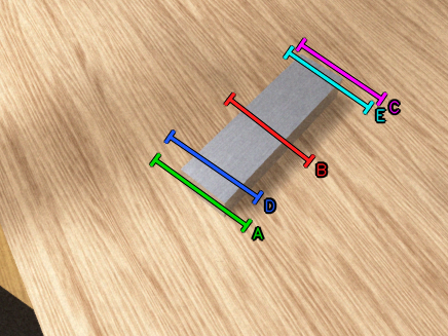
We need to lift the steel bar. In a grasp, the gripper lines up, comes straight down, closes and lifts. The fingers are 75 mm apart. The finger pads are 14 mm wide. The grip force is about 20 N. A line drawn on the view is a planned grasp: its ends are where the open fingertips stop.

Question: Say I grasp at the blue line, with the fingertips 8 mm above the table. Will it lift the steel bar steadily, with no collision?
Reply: No.
